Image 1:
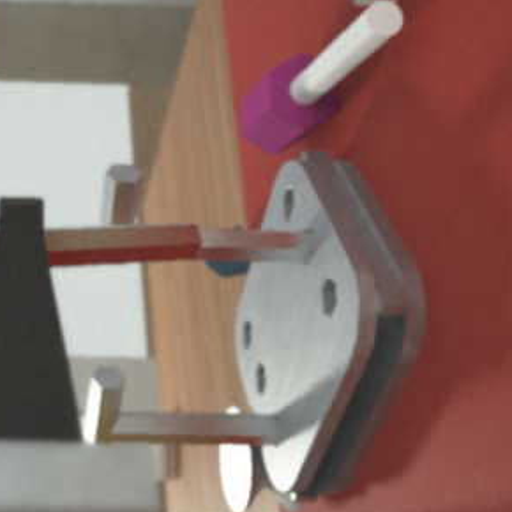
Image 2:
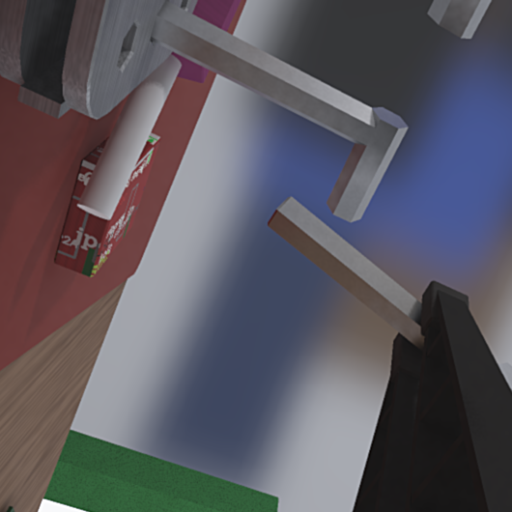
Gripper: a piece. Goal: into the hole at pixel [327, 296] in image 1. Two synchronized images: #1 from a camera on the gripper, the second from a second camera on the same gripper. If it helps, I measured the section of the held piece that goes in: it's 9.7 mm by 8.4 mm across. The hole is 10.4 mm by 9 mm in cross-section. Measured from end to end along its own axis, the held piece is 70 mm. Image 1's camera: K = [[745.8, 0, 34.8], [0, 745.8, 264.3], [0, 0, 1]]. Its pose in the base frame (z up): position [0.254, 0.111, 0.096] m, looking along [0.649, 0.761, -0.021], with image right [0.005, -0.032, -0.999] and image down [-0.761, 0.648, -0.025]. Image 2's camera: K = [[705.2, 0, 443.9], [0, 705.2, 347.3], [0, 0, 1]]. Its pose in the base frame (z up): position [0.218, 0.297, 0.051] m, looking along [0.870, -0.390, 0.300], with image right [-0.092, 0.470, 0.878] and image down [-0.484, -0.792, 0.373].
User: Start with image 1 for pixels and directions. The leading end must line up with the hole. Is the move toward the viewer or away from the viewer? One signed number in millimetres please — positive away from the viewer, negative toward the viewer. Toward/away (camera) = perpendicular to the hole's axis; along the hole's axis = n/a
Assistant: +13.3
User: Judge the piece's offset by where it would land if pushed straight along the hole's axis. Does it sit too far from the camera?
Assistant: No.
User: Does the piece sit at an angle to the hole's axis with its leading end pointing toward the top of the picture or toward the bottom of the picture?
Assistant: up
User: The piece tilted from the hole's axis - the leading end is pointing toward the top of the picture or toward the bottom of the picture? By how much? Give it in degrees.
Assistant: 4° up
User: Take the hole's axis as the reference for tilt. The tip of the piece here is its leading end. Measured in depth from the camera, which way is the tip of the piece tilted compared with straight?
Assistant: Away from the camera
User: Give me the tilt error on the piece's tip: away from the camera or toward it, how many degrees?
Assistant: Away from the camera, 18°
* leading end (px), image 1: (193, 240)
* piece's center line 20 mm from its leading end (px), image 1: (117, 244)
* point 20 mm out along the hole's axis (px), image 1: (251, 294)
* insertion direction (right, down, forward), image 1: [1.00, 0.02, 0.02]
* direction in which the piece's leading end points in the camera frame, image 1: [0.94, -0.05, 0.33]
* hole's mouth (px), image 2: (129, 46)
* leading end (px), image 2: (279, 210)
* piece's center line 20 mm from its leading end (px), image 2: (349, 267)
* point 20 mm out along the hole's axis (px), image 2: (227, 95)
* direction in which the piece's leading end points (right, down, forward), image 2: [-0.77, -0.63, -0.13]
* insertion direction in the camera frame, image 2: [-0.88, -0.37, -0.30]
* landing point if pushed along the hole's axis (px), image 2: (104, 131)
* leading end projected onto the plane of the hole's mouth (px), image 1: (352, 244)
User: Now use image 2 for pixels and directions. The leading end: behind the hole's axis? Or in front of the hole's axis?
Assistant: behind
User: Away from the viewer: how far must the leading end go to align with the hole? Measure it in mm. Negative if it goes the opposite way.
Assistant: -6.5
